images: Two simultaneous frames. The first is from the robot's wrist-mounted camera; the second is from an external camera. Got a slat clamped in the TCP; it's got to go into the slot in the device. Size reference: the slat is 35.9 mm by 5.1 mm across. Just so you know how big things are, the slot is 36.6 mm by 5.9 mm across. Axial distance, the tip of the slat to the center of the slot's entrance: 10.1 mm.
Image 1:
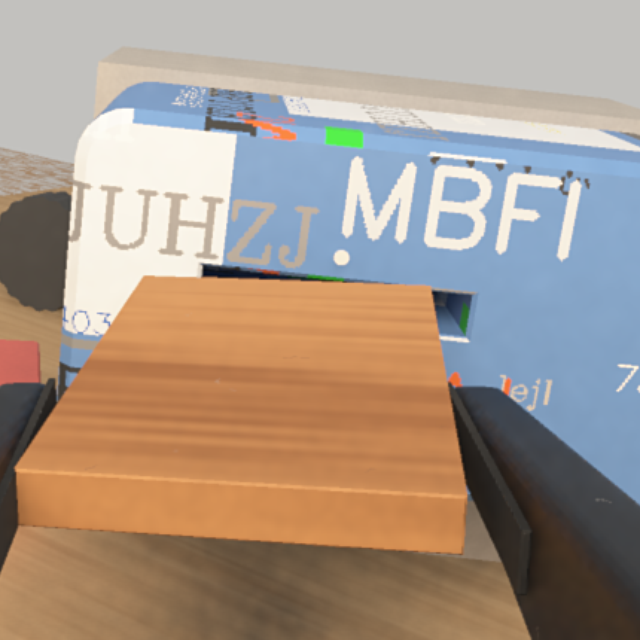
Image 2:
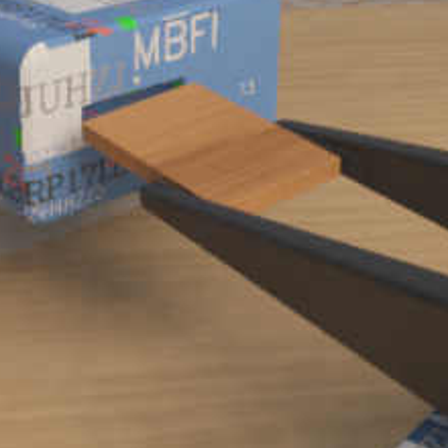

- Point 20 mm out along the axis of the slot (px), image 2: (186, 122)
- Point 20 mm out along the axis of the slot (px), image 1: (349, 348)
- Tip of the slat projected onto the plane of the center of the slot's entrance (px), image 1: (281, 279)
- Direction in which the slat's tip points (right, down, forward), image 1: [0.14, -0.28, 0.95]
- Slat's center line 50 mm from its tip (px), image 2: (262, 181)
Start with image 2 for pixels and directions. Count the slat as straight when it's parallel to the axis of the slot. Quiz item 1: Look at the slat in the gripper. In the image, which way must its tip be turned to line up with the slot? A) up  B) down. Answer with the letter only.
B
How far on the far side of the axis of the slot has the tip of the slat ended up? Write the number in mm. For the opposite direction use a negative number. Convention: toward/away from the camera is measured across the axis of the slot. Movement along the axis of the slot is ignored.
-7.8
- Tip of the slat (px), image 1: (284, 299)
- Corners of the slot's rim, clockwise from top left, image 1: (202, 267), (473, 296), (466, 337), (197, 309)
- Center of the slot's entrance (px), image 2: (136, 102)
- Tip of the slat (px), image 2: (139, 110)
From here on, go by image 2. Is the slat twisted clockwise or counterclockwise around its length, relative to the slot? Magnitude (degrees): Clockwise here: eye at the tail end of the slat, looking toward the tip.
Counterclockwise, 6°
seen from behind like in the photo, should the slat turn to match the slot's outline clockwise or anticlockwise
clockwise
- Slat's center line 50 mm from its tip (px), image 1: (243, 474)
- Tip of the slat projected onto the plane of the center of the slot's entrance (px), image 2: (114, 100)
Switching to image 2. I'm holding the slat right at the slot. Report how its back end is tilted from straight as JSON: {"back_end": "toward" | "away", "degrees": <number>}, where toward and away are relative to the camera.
{"back_end": "toward", "degrees": 4}
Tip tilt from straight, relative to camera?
4° away from the camera.
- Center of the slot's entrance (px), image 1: (334, 302)
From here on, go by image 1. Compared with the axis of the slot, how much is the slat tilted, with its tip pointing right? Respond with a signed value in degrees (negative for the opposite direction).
7
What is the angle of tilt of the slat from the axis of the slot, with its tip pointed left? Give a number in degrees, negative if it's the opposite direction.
-7
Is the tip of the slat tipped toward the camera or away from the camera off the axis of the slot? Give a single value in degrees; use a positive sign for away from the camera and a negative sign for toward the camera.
0
